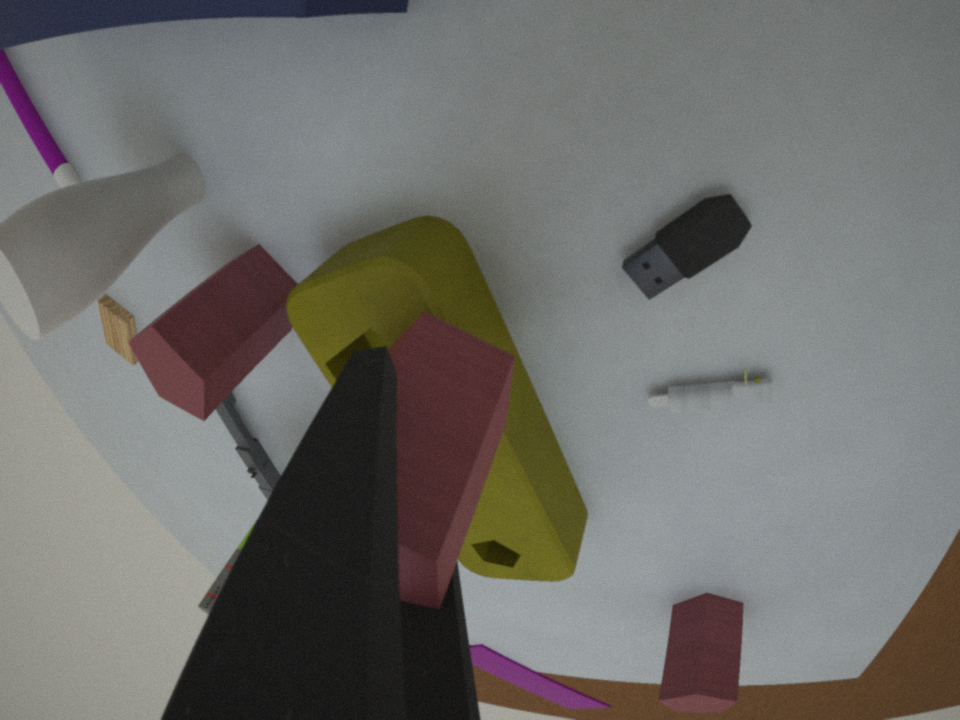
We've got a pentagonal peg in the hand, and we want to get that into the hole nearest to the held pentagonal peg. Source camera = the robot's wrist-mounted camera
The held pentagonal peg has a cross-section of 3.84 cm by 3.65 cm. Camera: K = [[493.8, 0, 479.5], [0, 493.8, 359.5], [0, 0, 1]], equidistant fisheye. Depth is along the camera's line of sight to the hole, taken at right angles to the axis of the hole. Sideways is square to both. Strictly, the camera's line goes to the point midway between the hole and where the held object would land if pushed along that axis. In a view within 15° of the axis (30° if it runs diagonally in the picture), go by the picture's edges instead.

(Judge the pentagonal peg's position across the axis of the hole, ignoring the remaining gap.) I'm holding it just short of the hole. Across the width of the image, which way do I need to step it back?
To the left.

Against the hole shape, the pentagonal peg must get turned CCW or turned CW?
CW

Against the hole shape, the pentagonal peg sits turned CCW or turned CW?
CCW

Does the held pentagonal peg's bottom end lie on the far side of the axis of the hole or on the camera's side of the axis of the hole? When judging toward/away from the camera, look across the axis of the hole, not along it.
camera's side

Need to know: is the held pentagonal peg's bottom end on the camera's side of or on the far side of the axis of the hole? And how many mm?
22.5 mm to the camera's side

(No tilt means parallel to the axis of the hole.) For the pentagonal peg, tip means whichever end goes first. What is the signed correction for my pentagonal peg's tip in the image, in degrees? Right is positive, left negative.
2.5°

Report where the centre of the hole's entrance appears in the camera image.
(387, 389)

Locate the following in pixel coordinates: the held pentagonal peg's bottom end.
(448, 376)

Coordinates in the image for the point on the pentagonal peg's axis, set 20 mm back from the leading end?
(420, 433)

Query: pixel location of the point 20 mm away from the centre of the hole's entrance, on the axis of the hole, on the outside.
(354, 436)

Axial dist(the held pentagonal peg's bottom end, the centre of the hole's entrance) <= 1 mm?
no

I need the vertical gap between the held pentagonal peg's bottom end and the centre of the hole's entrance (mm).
3.8

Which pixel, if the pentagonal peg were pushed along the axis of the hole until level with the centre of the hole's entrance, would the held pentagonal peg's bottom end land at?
(454, 367)

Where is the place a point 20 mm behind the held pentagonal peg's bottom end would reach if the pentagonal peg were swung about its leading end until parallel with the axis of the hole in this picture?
(417, 430)

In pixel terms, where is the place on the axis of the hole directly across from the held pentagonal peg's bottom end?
(381, 397)
